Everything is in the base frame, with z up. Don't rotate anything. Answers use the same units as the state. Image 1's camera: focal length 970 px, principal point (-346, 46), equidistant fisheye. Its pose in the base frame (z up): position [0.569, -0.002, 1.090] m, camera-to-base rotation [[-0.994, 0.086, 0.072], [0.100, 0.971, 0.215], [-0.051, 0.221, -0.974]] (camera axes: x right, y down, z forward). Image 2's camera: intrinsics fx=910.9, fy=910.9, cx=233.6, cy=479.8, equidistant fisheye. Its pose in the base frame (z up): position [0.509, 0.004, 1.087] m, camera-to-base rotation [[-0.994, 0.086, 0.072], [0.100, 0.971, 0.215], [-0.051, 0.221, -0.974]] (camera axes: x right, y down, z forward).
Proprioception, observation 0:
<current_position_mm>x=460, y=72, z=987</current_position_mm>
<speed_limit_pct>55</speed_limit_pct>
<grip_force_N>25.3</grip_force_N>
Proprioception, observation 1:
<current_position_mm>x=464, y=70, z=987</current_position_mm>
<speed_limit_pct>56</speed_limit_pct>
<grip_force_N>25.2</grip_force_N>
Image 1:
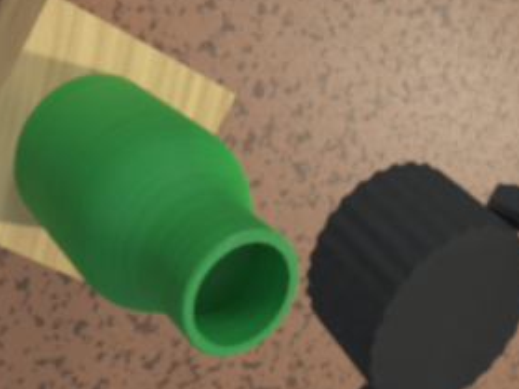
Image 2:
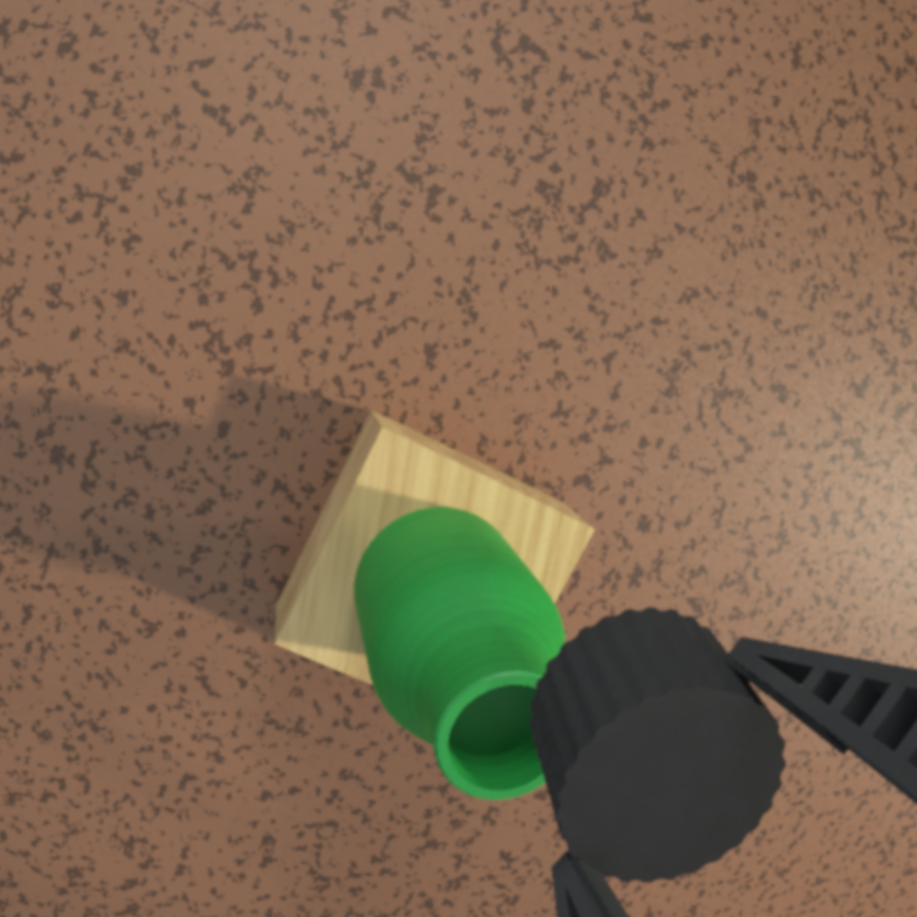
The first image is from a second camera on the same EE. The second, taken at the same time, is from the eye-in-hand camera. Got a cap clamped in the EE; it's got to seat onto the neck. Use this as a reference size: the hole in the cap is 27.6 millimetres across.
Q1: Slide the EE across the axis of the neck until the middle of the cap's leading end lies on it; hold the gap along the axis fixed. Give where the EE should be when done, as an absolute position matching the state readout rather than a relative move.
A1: x=478, y=87, z=987
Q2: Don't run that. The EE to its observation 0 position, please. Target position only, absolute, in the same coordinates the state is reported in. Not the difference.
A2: x=460, y=72, z=987
